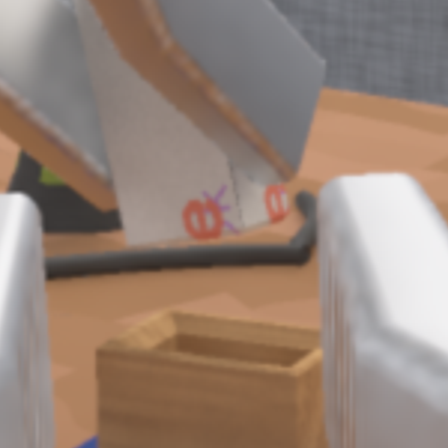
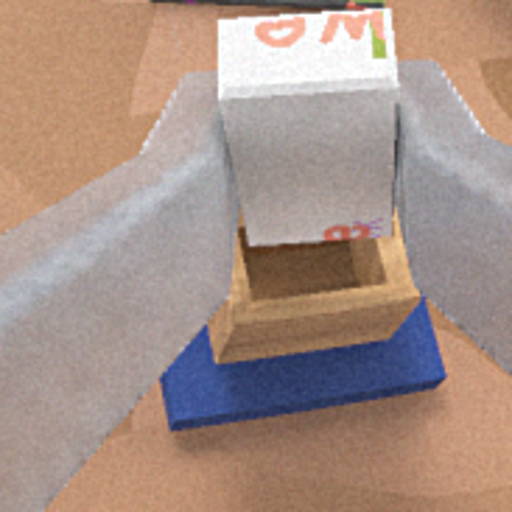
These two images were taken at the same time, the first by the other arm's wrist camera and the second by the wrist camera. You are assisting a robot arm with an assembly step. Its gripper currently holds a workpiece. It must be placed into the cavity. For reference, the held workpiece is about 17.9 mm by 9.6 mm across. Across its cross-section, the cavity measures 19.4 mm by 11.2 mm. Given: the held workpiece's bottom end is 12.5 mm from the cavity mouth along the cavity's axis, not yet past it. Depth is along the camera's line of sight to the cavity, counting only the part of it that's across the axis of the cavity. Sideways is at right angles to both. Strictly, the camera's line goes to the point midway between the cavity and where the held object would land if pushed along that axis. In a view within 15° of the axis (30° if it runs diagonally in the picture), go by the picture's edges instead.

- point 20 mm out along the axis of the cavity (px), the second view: (353, 183)
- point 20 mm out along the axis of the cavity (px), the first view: (226, 178)
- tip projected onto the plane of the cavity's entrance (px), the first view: (210, 335)
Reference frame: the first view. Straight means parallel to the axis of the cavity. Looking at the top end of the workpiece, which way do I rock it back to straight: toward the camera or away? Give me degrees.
Toward the camera, 10.0°
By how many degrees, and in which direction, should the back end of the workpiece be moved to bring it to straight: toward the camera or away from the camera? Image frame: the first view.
10.0°, toward the camera
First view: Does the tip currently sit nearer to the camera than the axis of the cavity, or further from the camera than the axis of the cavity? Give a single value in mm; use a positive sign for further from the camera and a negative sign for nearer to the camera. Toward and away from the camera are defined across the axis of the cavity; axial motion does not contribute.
1.4
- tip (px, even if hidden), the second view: (319, 209)
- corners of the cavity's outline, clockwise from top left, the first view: (135, 341), (176, 317), (319, 335), (281, 361)
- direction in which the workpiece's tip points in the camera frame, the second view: [0.00, 0.53, 0.85]
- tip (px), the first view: (210, 236)
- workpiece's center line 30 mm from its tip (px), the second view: (308, 82)
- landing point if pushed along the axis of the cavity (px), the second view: (297, 249)
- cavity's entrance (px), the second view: (315, 249)
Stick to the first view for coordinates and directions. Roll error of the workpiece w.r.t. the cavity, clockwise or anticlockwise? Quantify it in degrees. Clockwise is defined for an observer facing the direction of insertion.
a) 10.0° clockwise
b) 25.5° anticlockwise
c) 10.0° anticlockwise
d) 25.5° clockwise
a
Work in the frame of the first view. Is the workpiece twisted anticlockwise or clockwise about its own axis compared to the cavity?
clockwise
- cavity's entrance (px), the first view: (227, 338)
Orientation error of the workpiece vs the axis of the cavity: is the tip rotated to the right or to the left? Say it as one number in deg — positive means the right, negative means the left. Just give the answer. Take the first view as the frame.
11.9
